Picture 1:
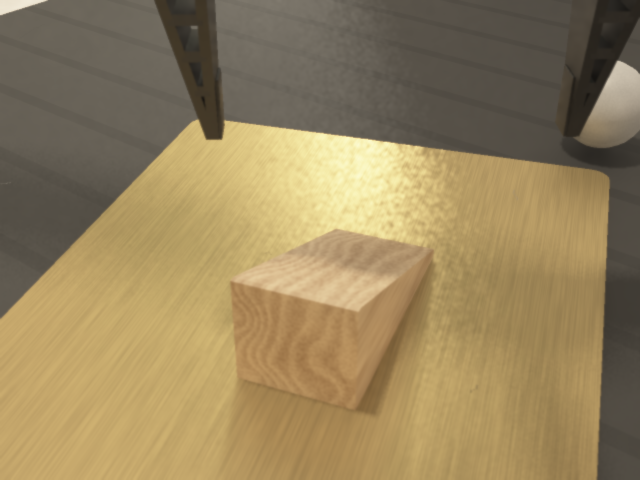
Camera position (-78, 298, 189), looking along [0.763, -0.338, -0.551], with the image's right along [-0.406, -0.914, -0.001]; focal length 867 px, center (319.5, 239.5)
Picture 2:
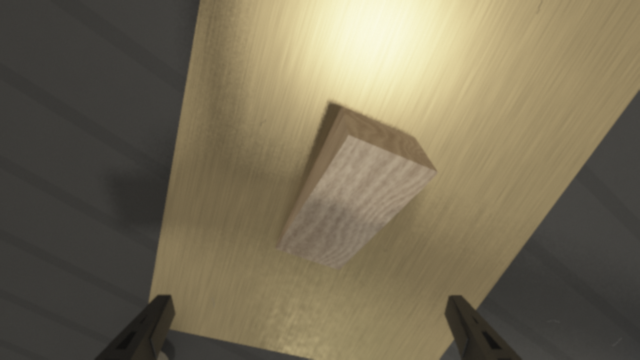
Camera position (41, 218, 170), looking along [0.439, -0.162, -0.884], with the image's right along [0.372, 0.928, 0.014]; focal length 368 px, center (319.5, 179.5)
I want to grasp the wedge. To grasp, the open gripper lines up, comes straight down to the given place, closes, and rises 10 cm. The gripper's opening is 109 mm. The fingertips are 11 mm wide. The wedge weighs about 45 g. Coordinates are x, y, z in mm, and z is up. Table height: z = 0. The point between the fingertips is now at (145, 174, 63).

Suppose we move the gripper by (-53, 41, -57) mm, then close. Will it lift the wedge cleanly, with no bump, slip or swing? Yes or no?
No

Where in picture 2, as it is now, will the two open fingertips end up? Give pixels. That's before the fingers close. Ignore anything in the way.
(230, 102) and (469, 106)

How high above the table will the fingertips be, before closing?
6 mm
